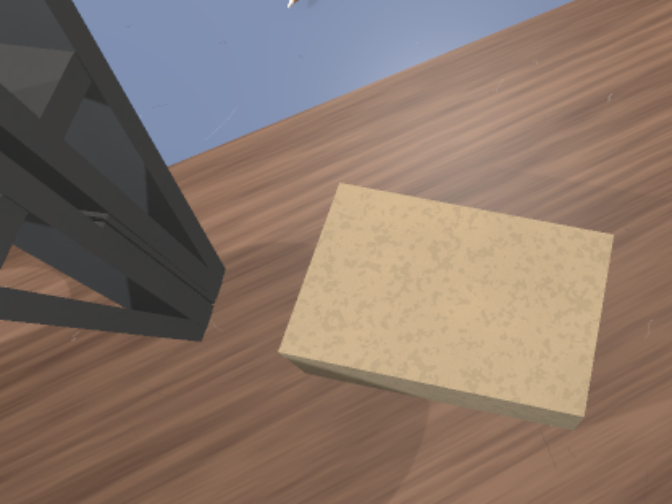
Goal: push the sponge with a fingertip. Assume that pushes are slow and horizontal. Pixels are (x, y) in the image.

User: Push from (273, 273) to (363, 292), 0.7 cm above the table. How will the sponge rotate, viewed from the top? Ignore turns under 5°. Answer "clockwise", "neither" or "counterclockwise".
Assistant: neither

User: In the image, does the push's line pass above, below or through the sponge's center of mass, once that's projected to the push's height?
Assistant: Through it

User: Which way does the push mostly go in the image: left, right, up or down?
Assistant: right
